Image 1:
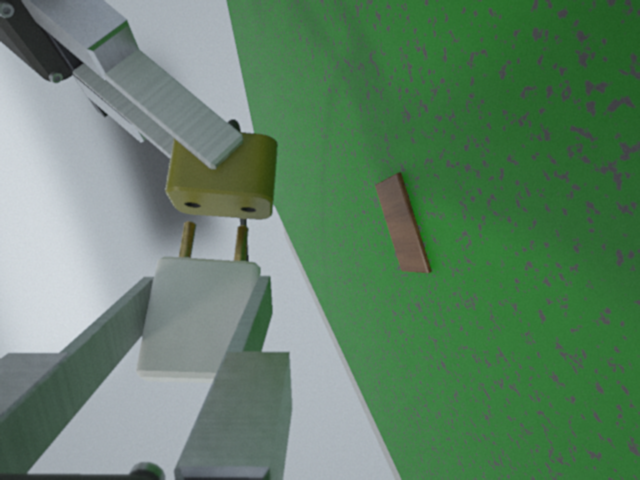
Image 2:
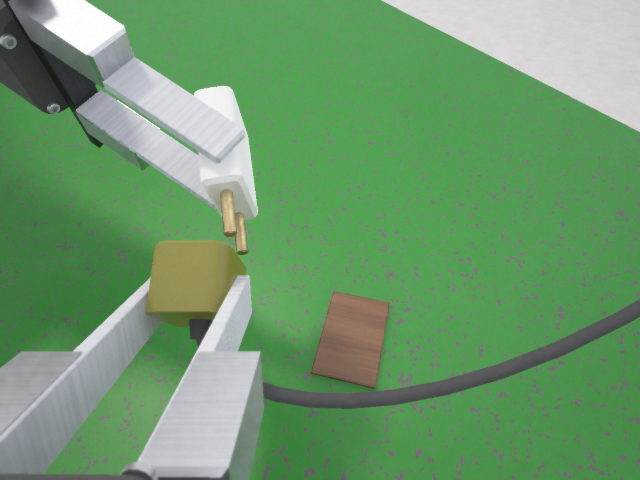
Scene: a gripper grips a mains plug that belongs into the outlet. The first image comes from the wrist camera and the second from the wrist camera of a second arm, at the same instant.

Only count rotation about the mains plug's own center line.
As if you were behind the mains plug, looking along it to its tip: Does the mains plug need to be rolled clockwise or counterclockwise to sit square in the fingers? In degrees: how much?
10° counterclockwise
